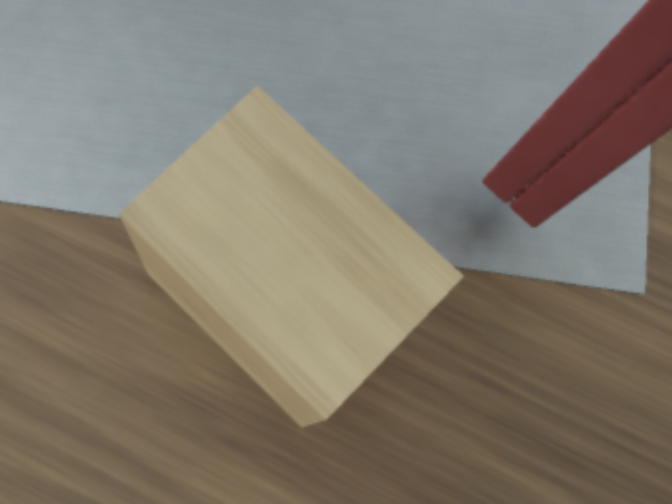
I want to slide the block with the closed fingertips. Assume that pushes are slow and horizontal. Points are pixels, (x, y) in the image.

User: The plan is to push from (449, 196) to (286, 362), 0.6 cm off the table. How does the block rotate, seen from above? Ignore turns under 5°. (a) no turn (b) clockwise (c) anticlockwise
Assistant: b
